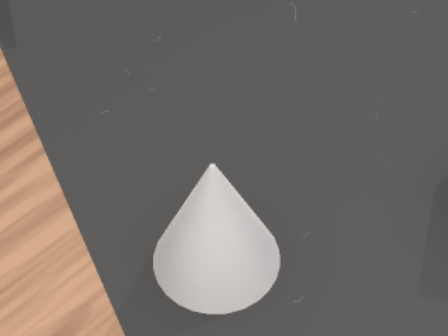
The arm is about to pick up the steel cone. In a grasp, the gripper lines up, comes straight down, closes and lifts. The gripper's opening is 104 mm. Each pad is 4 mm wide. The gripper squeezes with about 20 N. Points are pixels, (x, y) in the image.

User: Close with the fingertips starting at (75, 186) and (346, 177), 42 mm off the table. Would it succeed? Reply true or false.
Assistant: false
